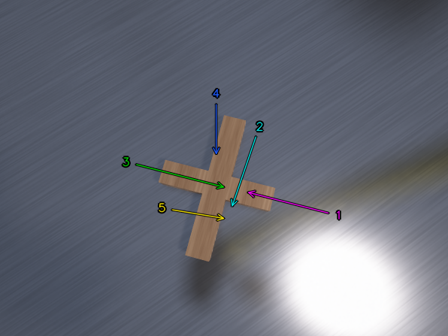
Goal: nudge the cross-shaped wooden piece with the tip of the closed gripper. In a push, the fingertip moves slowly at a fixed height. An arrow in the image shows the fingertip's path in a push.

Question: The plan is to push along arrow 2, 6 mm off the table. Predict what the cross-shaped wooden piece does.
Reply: It slides, and turns clockwise by about 30° (seen from above).
